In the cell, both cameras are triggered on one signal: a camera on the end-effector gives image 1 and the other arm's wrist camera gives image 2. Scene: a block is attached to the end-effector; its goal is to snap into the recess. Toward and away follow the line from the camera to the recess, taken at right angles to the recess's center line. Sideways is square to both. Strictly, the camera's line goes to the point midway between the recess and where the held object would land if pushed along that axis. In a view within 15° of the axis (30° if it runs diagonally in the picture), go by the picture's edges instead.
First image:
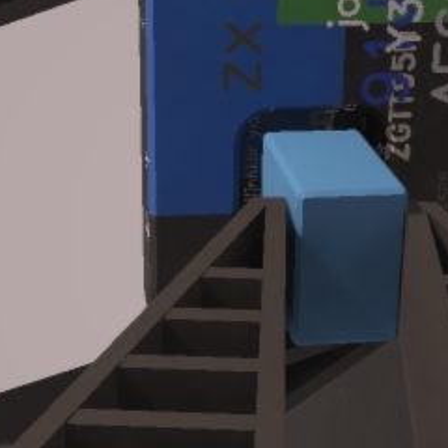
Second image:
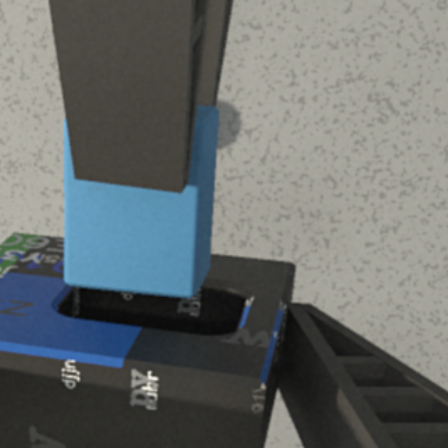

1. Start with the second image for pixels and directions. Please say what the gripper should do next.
It's lined up and straight, so slide it straight in.

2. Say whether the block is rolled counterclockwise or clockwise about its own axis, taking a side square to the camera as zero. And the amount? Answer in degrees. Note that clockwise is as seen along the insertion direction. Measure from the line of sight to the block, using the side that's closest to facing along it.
Clockwise, 13 degrees
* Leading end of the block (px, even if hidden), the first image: (308, 199)
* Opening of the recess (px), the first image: (312, 205)
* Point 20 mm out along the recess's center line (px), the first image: (341, 262)
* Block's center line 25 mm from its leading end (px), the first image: (350, 269)
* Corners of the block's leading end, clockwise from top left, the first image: (266, 135), (355, 133), (349, 260), (263, 264)
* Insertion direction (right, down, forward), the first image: [-0.14, -0.38, 0.91]
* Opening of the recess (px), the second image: (153, 298)
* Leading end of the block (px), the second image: (138, 277)
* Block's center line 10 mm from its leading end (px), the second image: (140, 214)
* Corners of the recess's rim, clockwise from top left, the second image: (87, 266), (251, 285), (232, 336), (49, 312)
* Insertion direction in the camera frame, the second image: [0.00, 0.90, 0.43]
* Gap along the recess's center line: 3.6 mm
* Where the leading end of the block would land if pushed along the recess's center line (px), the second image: (137, 299)
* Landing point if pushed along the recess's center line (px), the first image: (304, 190)

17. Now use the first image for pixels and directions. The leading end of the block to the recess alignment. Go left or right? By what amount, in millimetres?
0.0 mm
